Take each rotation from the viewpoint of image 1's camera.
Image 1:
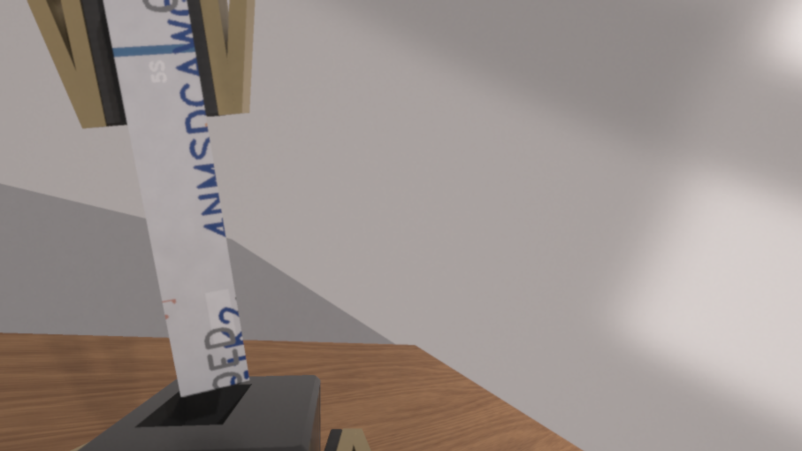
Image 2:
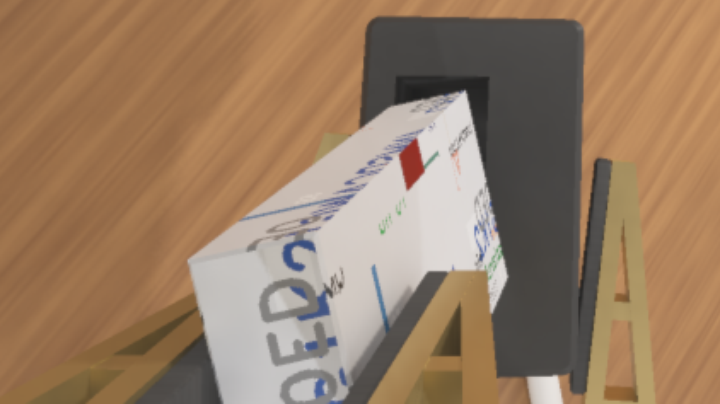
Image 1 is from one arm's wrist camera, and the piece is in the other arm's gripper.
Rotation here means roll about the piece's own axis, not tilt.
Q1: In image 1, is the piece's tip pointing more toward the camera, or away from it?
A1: Away
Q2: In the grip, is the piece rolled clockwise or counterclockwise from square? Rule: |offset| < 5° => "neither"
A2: Counterclockwise
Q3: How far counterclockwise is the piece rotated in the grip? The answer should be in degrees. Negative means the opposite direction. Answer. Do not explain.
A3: 13
